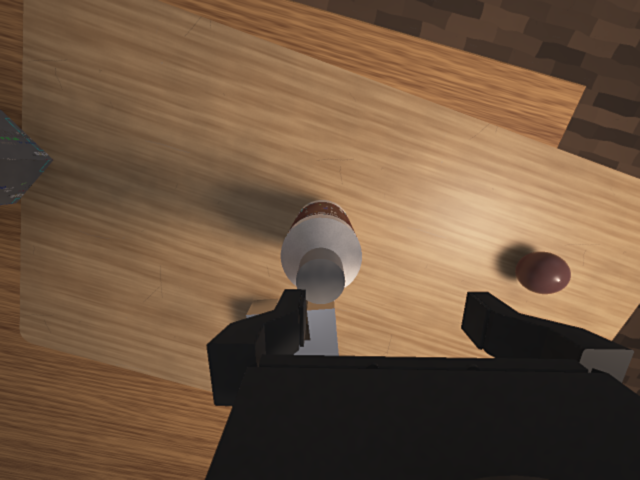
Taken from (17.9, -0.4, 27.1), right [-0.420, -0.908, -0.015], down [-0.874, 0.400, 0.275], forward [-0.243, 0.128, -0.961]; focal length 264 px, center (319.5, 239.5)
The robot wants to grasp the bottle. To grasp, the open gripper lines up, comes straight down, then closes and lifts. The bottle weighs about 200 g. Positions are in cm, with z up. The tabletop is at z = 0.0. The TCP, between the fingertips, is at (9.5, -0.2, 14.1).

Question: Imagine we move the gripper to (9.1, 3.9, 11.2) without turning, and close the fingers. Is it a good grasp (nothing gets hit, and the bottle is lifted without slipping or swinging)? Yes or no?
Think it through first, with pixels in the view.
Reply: Open fingertips: (257, 313) and (384, 315)
Their height above the table: 11.2 cm
Way in: clear.
Between the pads: nothing. They close 0.9 cm to the side of it.
Answer: No
